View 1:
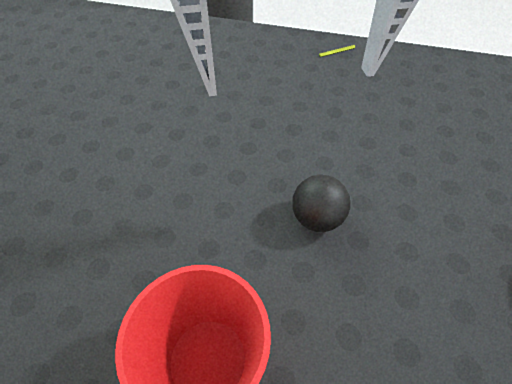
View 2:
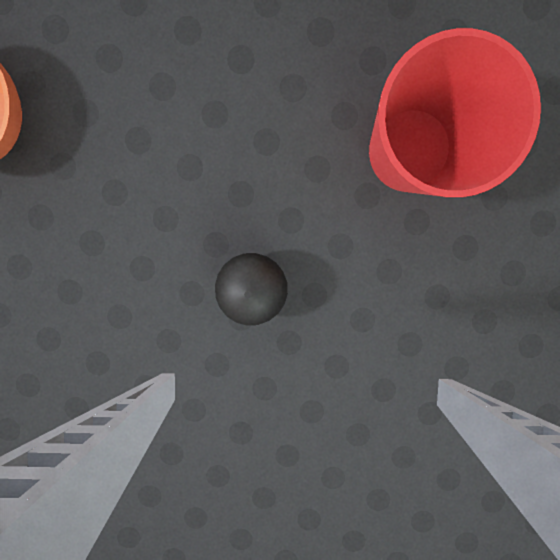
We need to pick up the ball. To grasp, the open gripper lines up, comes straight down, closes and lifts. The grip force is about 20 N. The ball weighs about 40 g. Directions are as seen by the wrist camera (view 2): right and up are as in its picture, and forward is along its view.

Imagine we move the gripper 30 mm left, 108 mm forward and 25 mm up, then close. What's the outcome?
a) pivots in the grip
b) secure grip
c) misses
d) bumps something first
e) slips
b

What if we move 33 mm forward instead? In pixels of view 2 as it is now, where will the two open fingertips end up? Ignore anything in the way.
[196, 364] and [405, 368]

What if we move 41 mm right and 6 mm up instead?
[285, 370] and [549, 375]

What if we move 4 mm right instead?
[185, 386] and [449, 391]

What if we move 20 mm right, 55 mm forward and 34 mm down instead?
[243, 417] and [427, 421]

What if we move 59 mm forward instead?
[208, 352] and [387, 356]

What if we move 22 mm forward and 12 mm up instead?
[190, 343] and [414, 348]

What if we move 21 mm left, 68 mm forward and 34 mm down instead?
[174, 409] and [345, 412]

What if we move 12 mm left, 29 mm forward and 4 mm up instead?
[168, 357] and [381, 361]
